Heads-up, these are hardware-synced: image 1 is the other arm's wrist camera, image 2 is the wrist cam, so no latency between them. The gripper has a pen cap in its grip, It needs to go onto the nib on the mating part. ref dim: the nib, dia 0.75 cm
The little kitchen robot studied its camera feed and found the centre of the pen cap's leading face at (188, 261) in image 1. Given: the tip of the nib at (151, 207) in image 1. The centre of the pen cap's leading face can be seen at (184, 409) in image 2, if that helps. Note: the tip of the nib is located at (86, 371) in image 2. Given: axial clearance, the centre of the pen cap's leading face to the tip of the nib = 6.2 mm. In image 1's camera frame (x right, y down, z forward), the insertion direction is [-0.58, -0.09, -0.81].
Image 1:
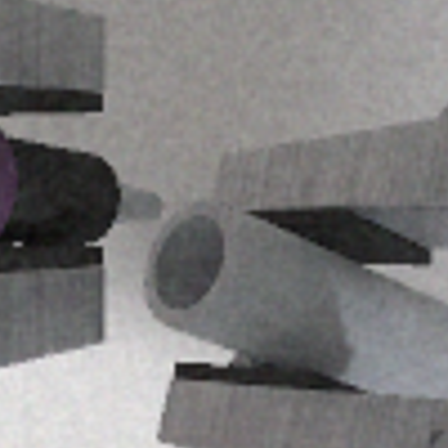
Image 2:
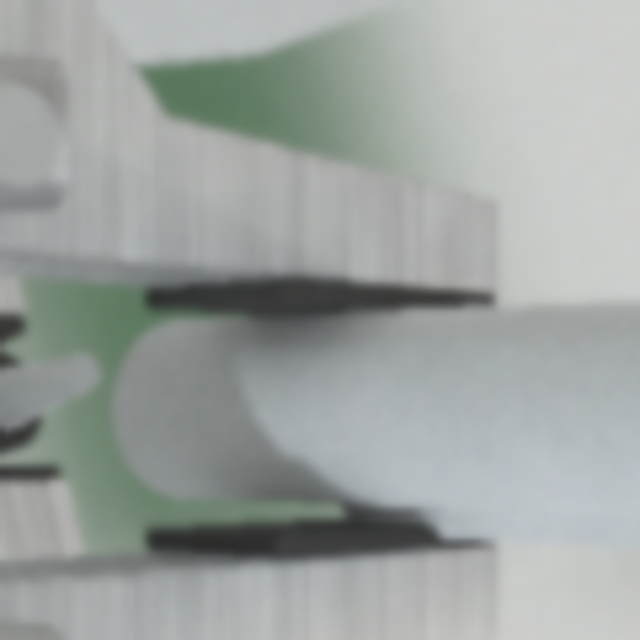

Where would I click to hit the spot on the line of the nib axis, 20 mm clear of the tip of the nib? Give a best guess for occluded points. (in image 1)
(303, 225)
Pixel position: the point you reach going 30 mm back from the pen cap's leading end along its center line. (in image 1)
(421, 356)
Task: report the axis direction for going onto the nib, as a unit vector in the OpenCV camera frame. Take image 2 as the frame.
[-0.87, 0.23, 0.43]
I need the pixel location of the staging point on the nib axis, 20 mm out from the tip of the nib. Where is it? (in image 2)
(337, 286)
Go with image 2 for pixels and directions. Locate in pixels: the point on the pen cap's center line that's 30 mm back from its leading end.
(557, 408)
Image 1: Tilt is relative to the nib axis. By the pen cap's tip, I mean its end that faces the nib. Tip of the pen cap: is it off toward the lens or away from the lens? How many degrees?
Away from the lens, 10°
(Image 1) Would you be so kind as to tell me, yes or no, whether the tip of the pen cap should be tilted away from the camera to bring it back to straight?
No
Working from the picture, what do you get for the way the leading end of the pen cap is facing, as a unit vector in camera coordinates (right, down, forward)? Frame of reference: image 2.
[-0.82, 0.00, 0.58]
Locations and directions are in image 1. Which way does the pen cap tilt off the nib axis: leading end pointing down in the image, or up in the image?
up
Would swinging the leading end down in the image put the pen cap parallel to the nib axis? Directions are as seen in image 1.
yes
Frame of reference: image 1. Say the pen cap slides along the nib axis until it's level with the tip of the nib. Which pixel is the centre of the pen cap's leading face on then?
(137, 257)
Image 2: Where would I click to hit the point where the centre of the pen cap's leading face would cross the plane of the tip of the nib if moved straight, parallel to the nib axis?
(110, 432)
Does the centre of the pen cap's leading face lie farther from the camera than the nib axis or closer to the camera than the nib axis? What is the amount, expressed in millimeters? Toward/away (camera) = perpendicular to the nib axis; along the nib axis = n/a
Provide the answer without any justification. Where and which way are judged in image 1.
farther, 0.9 mm
